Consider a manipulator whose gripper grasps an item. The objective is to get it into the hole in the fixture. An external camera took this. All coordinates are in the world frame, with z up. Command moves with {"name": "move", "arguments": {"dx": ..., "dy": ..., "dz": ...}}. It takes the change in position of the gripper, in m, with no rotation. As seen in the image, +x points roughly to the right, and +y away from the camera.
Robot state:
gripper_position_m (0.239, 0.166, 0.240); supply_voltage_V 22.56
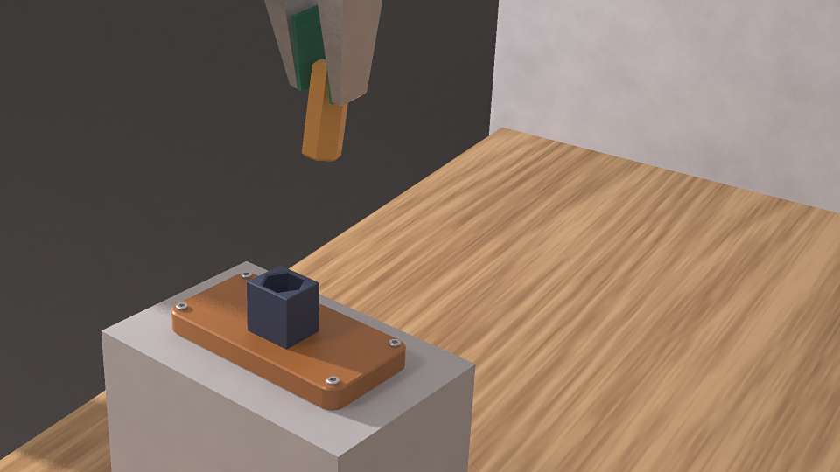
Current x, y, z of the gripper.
(0.239, 0.166, 0.240)
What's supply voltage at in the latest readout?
22.56 V
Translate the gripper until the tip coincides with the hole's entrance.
{"name": "move", "arguments": {"dx": -0.015, "dy": -0.009, "dz": -0.056}}
